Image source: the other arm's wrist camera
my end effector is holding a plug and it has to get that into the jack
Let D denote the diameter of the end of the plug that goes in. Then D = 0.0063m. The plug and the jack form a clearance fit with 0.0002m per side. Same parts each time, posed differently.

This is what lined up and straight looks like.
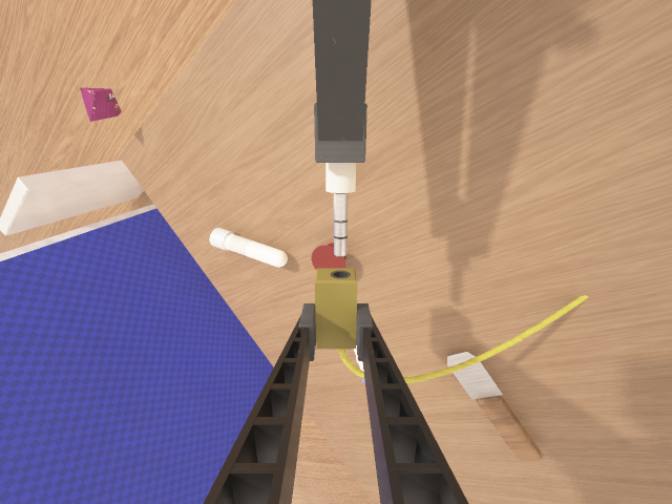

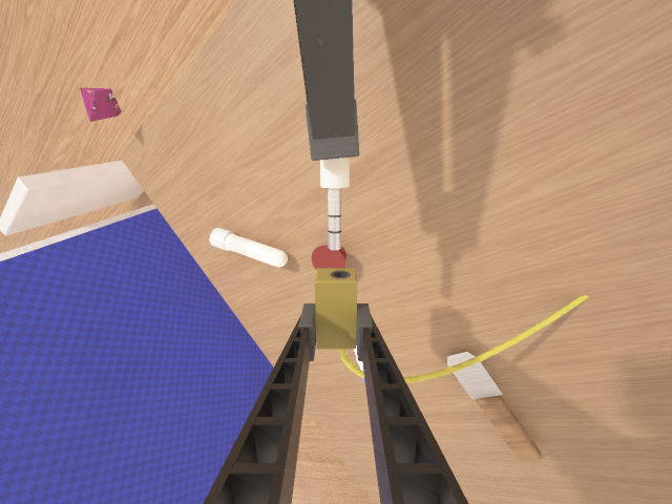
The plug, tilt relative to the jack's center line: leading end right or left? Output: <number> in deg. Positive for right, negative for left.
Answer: 0

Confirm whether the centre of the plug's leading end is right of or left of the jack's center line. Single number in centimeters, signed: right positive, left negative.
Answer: -0.27

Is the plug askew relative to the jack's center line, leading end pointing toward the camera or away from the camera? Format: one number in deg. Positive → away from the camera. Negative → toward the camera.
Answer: 0

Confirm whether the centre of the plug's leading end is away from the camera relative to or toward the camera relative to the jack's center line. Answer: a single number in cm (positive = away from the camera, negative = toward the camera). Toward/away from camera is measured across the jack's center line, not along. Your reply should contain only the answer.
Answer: 0.48

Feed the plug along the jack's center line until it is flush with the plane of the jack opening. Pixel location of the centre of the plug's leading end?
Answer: (334,270)

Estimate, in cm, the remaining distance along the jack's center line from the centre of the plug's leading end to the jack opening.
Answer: 1.11 cm

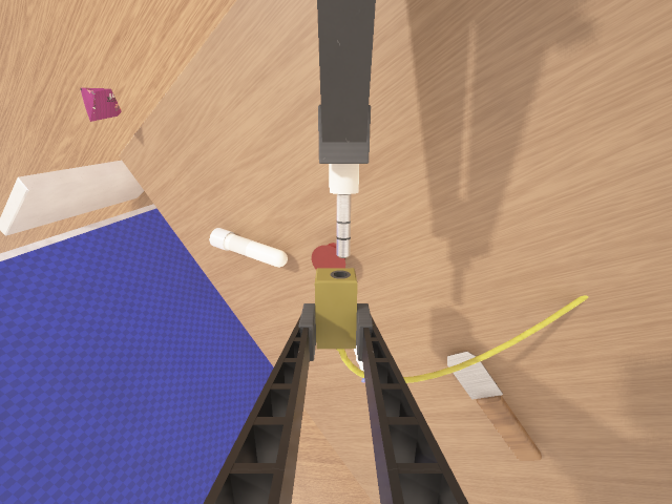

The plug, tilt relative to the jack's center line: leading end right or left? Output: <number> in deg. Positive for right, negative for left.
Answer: 0

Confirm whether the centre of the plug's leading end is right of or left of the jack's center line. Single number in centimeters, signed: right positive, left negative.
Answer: 0.14

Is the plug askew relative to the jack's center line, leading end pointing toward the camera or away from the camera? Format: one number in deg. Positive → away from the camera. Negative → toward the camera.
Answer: 0

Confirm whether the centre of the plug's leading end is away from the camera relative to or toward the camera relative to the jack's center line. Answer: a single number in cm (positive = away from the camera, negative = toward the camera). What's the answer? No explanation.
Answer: 0.00

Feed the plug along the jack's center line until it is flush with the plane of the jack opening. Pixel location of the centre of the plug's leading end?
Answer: (343,274)

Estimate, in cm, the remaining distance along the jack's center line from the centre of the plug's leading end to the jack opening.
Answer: 0.93 cm

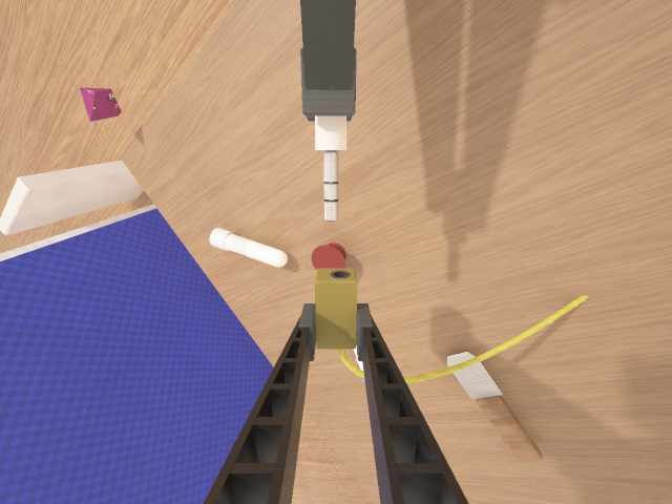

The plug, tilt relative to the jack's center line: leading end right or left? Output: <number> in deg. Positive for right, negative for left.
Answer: 0

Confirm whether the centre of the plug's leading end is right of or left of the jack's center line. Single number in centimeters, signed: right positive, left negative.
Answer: -0.42

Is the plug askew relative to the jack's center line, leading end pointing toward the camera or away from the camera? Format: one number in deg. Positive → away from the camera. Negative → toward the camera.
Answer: 0

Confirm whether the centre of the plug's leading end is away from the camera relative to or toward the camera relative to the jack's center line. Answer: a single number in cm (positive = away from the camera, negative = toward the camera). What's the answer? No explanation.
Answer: 0.01

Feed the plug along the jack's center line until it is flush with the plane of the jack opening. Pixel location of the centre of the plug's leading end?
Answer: (331,274)

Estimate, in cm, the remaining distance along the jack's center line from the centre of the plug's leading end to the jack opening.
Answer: 2.64 cm

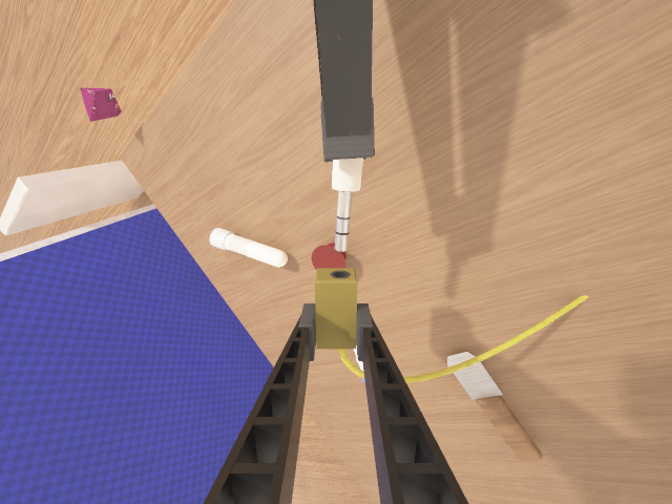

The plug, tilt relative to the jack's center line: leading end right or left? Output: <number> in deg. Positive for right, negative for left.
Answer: -4

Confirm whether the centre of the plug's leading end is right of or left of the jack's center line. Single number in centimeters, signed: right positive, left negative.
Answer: 0.02

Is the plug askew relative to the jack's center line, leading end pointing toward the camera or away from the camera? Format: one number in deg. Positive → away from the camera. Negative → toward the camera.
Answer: 4

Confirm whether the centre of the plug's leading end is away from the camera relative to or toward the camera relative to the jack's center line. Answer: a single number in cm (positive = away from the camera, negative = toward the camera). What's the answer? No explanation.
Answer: 0.50

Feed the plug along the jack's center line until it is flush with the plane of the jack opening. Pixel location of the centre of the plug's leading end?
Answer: (340,270)

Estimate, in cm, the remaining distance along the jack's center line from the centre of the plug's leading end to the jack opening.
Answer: 1.07 cm

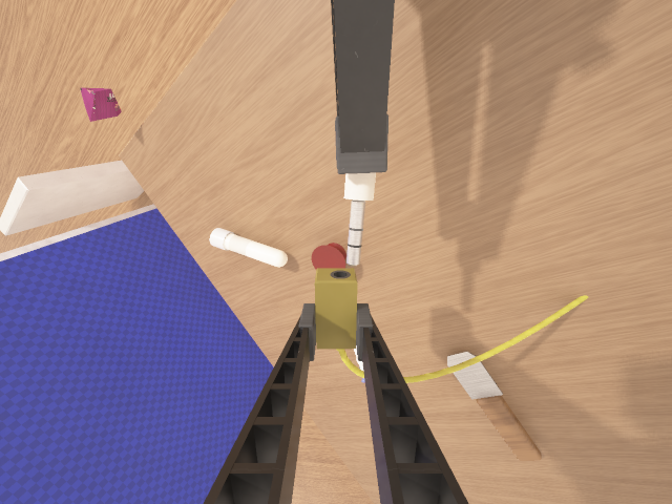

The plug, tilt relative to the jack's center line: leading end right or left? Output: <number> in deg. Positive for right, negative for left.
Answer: -4

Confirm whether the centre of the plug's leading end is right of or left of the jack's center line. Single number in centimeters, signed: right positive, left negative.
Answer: 0.59

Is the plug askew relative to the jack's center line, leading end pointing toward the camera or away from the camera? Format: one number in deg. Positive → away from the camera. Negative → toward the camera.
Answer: -5

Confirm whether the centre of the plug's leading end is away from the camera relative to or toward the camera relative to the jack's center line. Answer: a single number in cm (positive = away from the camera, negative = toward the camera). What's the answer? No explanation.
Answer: -0.36

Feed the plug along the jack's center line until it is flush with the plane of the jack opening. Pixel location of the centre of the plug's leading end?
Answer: (352,277)

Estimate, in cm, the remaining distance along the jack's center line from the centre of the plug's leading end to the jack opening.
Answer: 0.67 cm
